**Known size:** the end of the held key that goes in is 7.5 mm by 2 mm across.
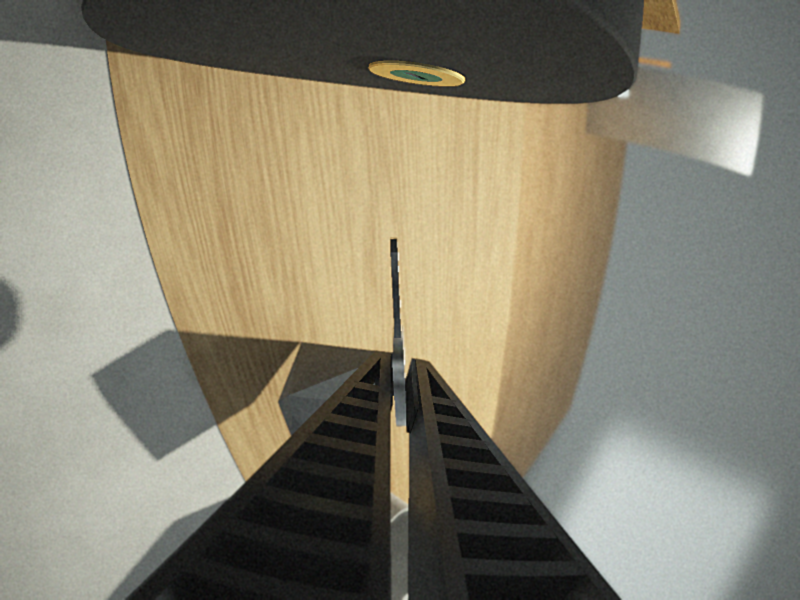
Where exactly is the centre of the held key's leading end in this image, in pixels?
(393, 237)
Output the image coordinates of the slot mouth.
(416, 76)
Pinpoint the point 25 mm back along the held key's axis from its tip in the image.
(397, 327)
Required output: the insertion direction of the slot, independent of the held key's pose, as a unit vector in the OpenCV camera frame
[0.14, -0.93, -0.33]
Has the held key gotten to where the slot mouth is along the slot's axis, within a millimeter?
No
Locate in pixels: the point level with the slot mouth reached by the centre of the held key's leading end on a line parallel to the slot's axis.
(418, 74)
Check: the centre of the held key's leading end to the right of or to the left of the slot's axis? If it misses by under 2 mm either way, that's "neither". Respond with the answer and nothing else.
neither
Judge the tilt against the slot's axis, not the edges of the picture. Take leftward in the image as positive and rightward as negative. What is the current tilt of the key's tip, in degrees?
11°
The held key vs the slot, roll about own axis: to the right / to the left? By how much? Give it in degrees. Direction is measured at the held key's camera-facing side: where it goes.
40° right
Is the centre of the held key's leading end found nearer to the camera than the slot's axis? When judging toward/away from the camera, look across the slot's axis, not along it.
Yes
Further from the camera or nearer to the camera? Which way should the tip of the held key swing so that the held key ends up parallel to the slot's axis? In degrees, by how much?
0°
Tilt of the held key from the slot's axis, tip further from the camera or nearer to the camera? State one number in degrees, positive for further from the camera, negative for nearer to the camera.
0
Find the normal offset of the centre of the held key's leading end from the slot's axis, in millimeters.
3.0
